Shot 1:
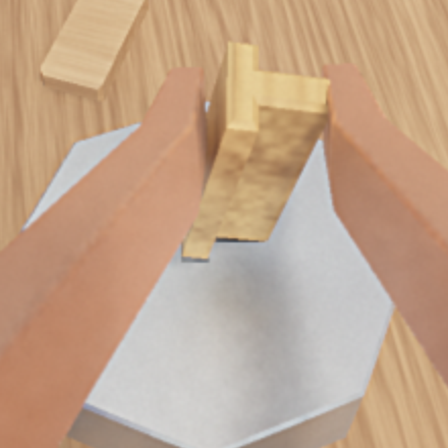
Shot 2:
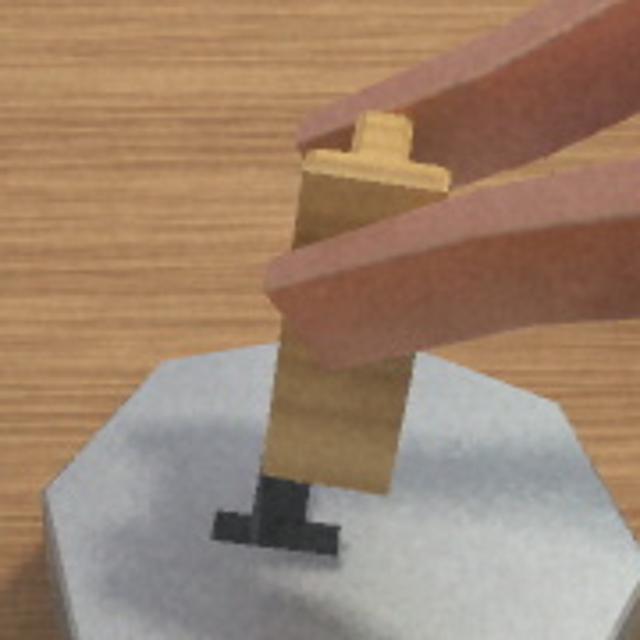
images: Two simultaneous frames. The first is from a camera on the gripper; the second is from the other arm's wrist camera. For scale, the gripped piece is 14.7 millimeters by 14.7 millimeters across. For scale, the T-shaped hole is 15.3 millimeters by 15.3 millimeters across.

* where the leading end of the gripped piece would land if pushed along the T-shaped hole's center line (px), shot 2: [325, 507]
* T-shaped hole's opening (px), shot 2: [280, 501]
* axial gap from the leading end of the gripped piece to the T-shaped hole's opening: 9.7 mm
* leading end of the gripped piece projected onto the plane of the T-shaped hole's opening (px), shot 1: [222, 252]
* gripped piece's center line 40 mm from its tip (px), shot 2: [379, 154]
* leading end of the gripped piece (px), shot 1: [224, 224]
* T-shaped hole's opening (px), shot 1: [223, 226]
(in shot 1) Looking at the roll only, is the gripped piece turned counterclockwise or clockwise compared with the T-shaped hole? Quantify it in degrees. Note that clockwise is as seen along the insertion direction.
clockwise, 1.1 deg
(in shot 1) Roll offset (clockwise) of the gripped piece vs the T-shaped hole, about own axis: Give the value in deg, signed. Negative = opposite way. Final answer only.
1.1
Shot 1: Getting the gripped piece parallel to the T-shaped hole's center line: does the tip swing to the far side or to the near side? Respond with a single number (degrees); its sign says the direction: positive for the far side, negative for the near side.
-3.2
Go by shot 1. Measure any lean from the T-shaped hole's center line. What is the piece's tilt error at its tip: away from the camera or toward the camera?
The tip is off by 3.2° away from the camera.
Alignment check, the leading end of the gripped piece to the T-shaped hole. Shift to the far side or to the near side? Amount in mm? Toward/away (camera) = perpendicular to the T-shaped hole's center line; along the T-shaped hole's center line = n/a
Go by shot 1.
far side, 5.5 mm
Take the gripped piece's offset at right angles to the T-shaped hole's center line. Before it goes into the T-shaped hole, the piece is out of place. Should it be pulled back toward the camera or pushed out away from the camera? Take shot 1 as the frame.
Pushed out
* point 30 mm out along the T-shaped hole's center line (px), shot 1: [229, 128]
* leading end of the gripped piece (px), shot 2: [329, 452]
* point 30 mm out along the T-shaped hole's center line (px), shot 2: [289, 320]
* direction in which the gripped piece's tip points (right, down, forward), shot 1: [-0.22, 0.54, 0.81]
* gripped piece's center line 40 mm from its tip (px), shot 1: [278, 92]
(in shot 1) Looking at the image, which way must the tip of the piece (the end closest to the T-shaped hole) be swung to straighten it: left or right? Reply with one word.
right
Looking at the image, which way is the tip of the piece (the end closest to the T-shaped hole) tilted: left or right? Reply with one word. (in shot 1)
left
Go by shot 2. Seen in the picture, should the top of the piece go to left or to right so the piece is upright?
left
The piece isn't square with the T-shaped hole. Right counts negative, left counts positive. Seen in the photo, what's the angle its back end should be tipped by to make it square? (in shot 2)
4.3°
